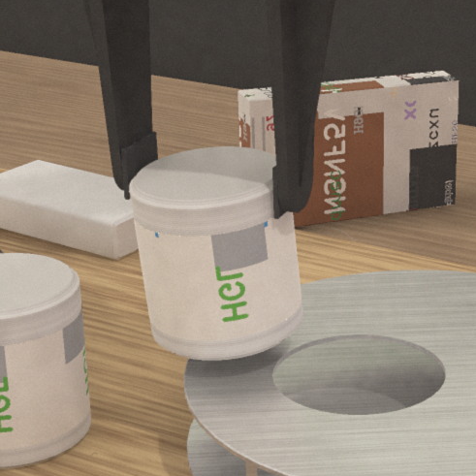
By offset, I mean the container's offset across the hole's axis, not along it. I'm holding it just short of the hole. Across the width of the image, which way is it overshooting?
To the left.

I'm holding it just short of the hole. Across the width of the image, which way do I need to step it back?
To the right.

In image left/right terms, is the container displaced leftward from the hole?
Yes

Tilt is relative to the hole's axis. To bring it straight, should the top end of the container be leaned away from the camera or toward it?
Lean it 2 degrees away from the camera.

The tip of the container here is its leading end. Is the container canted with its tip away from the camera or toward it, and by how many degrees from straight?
Tip away from the camera, 2°

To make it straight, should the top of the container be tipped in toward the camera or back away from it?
It should be tipped 2 degrees back away from the camera.

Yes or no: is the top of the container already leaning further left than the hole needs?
yes

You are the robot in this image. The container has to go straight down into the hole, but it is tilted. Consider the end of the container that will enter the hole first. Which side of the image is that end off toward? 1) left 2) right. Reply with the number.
2

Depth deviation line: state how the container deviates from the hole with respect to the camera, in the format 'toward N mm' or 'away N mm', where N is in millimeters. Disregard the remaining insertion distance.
away 19.9 mm

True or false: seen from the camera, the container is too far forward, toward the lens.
False
